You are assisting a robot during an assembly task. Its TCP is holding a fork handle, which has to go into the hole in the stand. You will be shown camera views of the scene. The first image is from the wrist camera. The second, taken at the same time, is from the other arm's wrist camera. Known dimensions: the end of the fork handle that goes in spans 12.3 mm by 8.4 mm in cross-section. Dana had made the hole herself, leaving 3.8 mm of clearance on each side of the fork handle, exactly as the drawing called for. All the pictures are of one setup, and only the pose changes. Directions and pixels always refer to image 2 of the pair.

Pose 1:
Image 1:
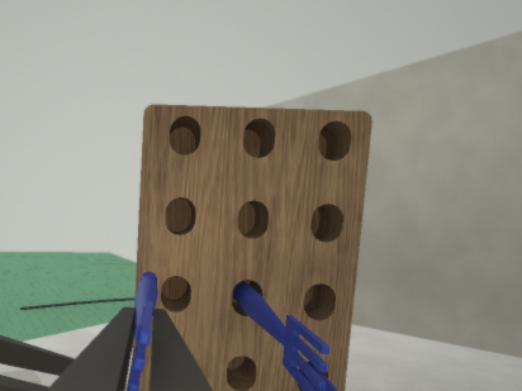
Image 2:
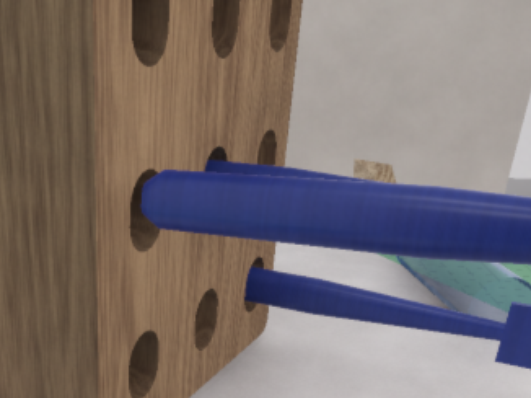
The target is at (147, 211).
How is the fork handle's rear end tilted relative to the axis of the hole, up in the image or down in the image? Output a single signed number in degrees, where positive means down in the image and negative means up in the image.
-2
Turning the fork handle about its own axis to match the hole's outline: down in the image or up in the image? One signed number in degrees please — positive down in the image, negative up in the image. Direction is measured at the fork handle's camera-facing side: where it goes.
10
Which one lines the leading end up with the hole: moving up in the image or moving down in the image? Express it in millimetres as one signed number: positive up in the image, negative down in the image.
-2.9

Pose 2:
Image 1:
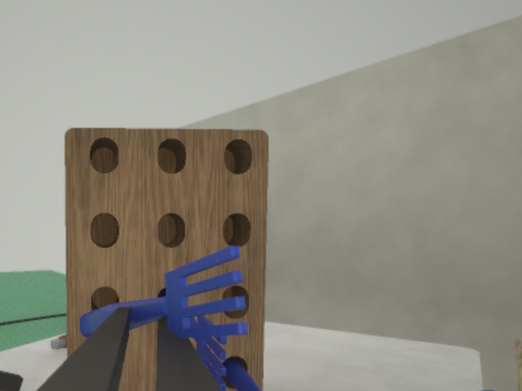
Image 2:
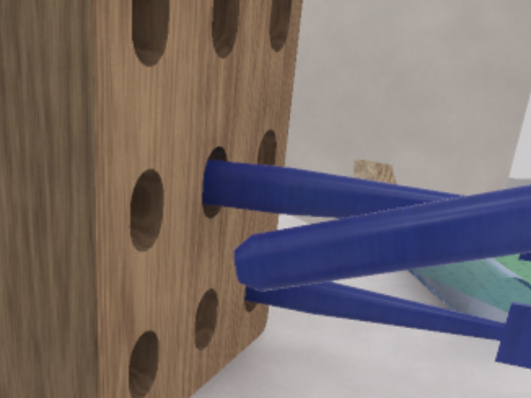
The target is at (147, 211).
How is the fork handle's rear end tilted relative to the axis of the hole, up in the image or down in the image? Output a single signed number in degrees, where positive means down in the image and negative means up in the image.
-19
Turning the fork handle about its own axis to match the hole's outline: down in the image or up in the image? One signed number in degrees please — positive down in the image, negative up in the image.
0
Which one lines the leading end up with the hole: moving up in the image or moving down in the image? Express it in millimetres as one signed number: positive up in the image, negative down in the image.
8.8

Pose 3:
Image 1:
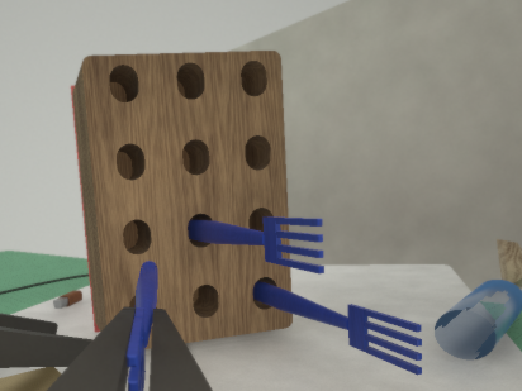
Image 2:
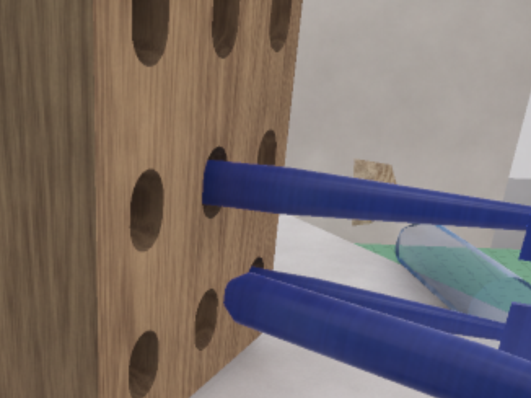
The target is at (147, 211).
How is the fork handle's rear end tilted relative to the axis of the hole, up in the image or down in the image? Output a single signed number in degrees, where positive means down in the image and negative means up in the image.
6
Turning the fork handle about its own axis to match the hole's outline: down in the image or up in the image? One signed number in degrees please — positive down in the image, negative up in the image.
3
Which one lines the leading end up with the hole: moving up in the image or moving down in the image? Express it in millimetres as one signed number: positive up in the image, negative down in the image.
15.6

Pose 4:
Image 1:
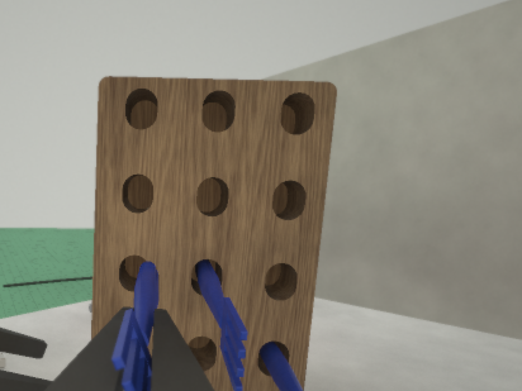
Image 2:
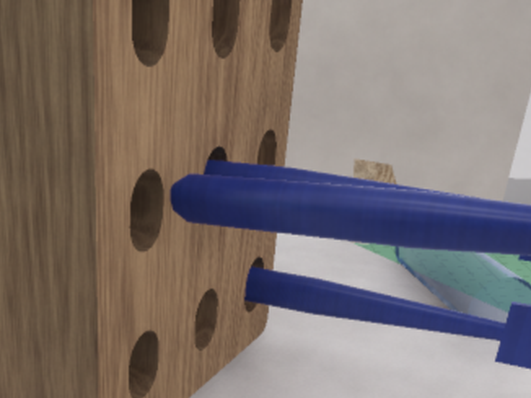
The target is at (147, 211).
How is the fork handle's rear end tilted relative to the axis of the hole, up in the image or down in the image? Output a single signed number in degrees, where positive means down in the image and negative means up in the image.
-2
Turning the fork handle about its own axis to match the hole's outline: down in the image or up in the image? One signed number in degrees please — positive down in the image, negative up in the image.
-24
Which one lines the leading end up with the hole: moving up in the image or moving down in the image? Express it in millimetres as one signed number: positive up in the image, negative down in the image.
-4.3
